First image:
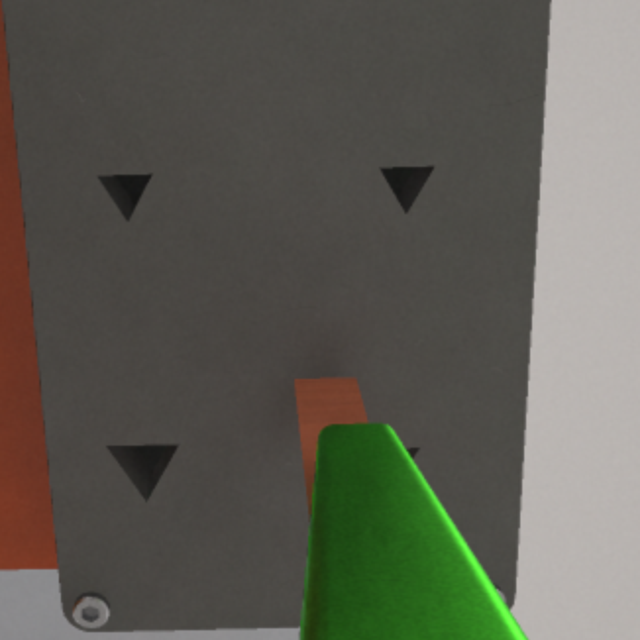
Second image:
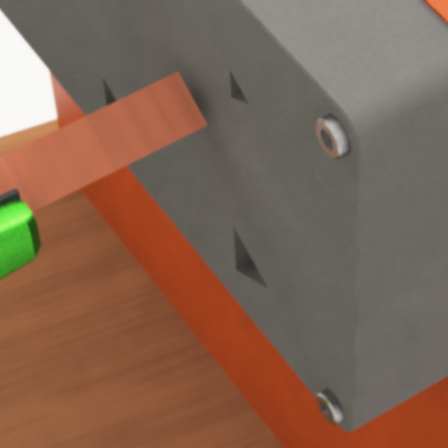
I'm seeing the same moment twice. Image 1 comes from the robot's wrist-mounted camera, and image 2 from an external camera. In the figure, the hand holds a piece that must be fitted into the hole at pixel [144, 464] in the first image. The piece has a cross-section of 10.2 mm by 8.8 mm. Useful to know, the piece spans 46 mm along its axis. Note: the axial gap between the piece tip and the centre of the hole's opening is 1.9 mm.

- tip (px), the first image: [325, 394]
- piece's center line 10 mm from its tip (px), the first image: [329, 419]
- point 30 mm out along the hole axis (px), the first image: [121, 560]
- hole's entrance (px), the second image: [245, 261]
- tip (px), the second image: [189, 103]
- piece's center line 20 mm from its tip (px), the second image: [84, 154]
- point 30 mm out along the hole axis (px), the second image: [99, 339]
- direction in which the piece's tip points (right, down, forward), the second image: [0.83, -0.45, 0.32]
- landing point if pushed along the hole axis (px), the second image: [198, 98]
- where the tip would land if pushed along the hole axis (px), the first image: [324, 390]
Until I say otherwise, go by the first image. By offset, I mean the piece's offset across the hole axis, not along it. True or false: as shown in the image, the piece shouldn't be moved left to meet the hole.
False
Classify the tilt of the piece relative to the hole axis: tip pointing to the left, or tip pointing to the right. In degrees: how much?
0 degrees
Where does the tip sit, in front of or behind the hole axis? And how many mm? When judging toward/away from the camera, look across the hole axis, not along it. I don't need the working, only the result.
15.0 mm in front
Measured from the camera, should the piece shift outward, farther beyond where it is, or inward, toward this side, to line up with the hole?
Outward
